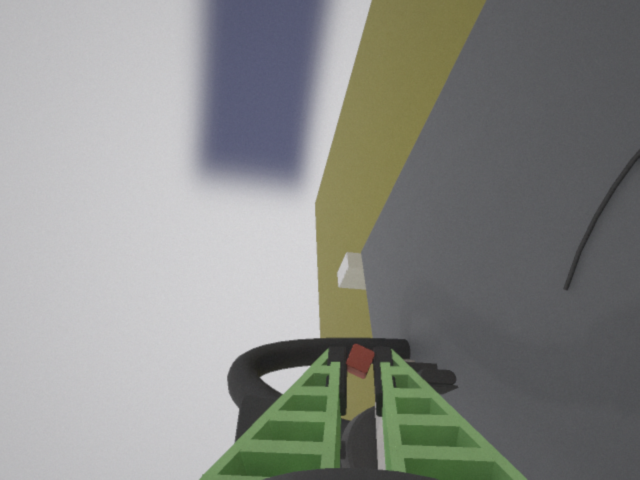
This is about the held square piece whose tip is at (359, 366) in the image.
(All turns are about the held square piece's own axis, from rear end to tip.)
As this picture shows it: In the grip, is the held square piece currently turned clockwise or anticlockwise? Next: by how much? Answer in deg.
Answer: 23° clockwise
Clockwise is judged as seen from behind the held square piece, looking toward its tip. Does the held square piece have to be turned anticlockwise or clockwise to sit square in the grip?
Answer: Anticlockwise
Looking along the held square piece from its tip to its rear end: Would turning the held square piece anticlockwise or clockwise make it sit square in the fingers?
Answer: Clockwise
